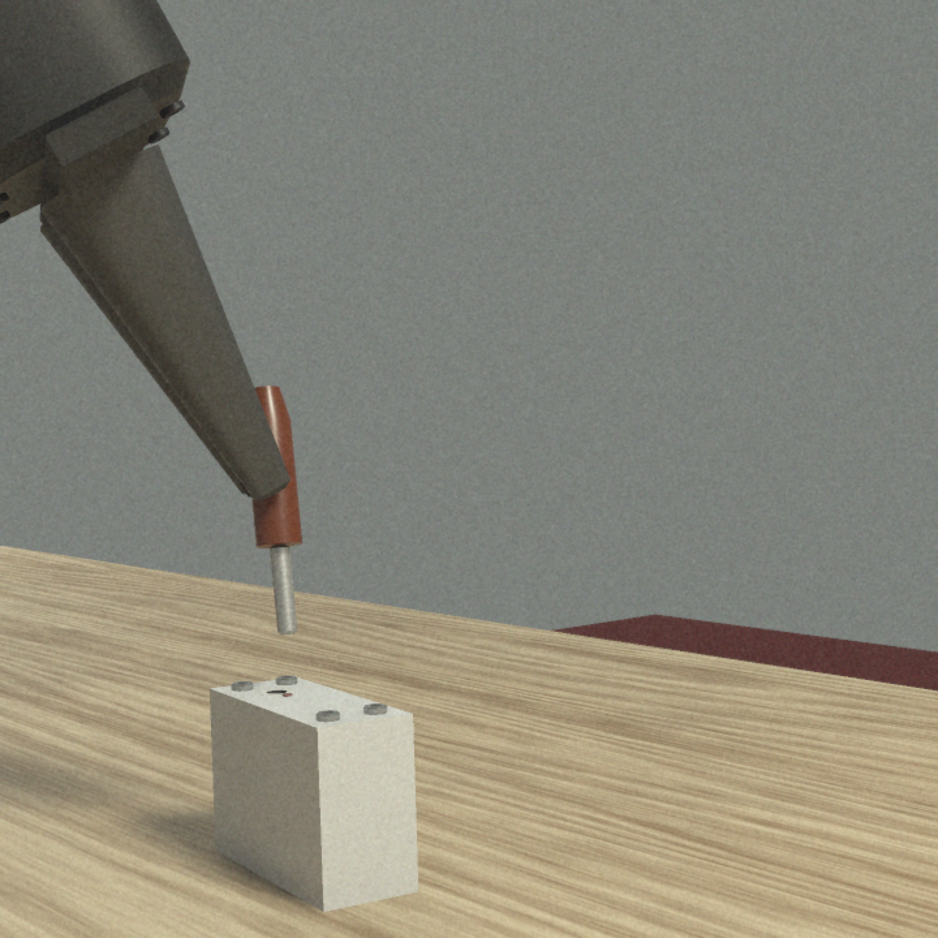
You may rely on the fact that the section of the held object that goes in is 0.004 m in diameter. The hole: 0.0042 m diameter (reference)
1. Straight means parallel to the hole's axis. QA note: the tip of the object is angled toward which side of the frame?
Right

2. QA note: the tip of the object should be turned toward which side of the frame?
Left

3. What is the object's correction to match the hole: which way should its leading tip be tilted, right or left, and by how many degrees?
Left, 3.3 degrees

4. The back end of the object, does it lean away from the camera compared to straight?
Yes

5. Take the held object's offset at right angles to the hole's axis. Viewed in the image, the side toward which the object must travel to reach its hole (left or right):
Left

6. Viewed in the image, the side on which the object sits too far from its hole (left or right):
Right

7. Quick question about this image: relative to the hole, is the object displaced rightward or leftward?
It's displaced rightward.
